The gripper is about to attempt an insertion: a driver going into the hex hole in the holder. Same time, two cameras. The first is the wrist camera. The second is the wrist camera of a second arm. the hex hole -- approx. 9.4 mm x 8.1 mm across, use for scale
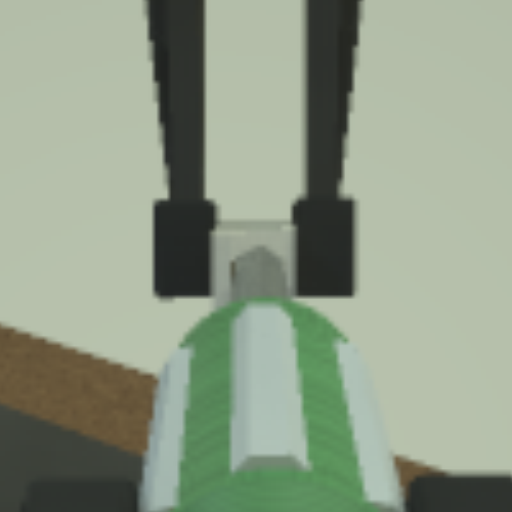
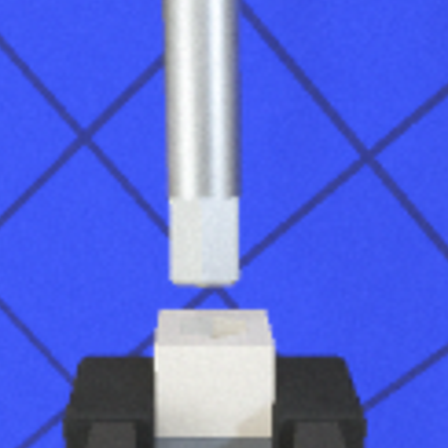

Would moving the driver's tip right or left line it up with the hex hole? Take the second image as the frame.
Right
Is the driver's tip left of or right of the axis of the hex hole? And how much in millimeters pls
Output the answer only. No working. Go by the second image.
Left, 0.9 mm
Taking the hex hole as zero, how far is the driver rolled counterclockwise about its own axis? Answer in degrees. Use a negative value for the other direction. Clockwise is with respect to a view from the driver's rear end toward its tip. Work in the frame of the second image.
-6
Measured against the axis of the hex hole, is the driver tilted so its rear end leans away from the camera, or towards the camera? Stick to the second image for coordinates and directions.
Away
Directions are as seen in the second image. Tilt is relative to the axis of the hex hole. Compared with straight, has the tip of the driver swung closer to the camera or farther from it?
closer
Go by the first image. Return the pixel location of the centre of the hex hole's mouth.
(253, 277)
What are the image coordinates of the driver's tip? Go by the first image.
(258, 270)
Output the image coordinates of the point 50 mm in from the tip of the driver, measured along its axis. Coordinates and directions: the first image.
(263, 378)
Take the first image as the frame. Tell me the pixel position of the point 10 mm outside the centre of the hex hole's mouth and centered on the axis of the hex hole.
(253, 283)
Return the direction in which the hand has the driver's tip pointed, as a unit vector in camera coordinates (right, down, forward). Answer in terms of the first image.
[0.02, -0.44, 0.90]
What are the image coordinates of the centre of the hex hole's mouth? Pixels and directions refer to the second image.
(213, 326)
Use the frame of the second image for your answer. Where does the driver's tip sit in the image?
(206, 284)
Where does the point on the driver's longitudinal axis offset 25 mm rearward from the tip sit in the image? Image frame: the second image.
(202, 64)
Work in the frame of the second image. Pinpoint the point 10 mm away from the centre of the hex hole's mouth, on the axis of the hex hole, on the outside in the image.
(213, 246)
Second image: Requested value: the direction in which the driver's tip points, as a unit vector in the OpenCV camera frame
[0.02, 0.98, 0.18]
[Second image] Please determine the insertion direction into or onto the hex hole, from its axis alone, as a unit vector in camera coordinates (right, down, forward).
[0.00, 0.94, 0.35]
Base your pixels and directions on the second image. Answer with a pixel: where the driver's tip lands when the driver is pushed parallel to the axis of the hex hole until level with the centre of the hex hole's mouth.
(206, 330)
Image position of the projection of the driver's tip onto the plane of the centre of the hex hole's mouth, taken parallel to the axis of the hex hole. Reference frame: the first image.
(259, 267)
